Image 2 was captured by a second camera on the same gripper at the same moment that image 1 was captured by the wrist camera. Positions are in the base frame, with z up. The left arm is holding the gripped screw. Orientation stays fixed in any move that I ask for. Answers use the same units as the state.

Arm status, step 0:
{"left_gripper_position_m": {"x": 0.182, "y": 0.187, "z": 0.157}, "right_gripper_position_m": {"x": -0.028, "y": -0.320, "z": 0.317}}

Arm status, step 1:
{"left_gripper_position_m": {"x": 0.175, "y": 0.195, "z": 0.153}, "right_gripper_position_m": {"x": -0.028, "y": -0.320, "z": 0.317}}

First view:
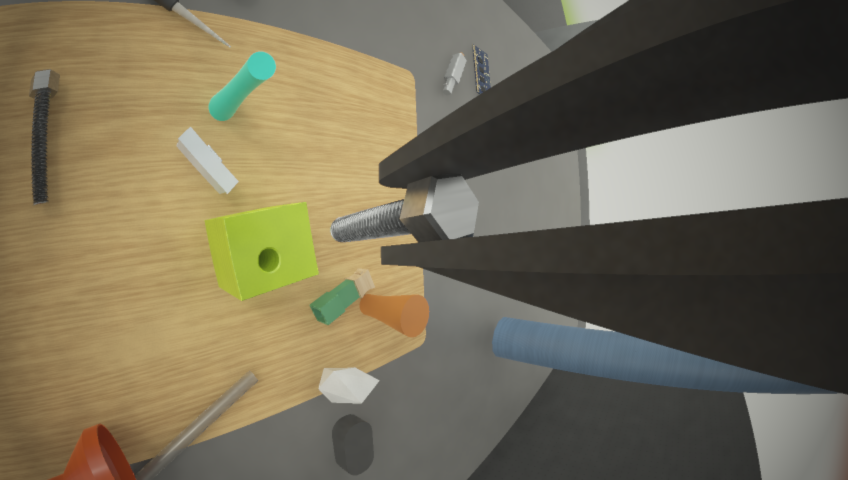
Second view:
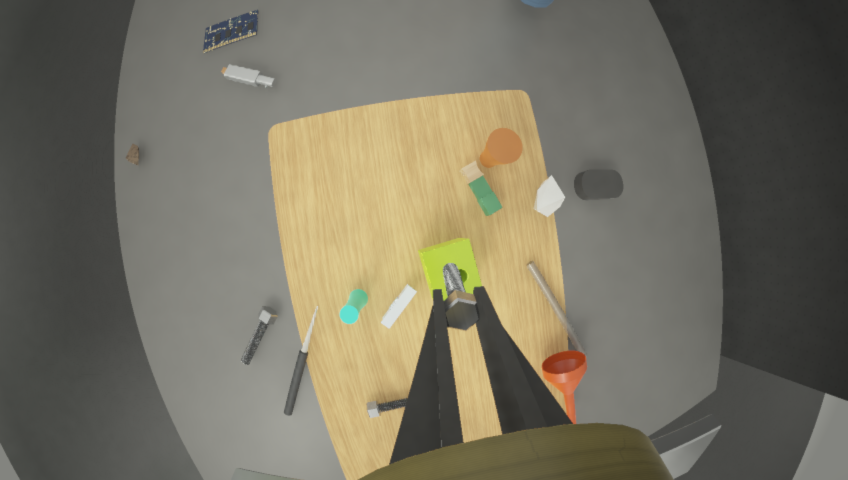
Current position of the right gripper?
{"x": -0.028, "y": -0.320, "z": 0.317}

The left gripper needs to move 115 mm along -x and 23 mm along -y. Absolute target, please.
{"x": 0.060, "y": 0.172, "z": 0.153}
